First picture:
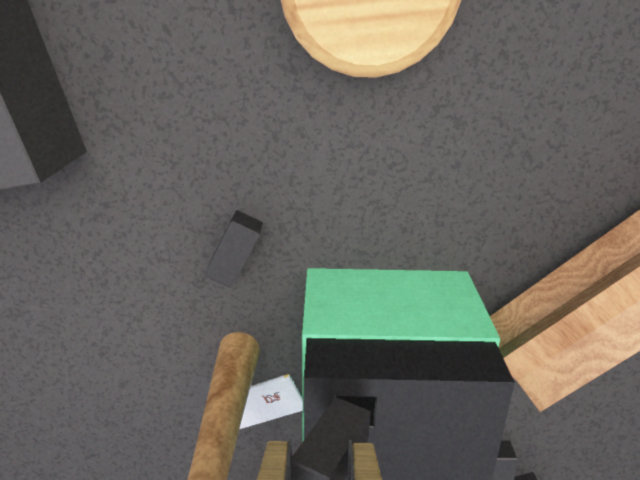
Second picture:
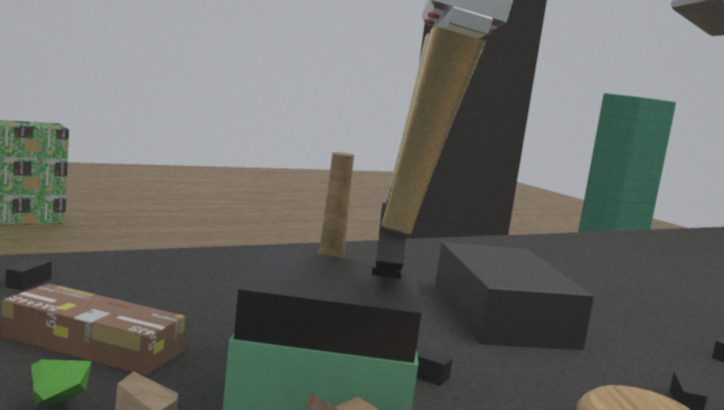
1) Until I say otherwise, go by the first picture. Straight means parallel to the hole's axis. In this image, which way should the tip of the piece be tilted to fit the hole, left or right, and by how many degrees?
Left, 28.1 degrees
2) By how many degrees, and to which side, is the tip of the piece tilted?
28.1° to the right
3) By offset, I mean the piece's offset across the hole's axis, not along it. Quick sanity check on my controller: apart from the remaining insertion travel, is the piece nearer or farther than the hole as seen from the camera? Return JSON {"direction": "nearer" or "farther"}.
{"direction": "nearer"}
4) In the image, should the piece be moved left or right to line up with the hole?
Right
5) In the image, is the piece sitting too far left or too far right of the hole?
Left
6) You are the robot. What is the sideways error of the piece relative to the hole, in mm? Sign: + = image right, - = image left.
-0.8 mm
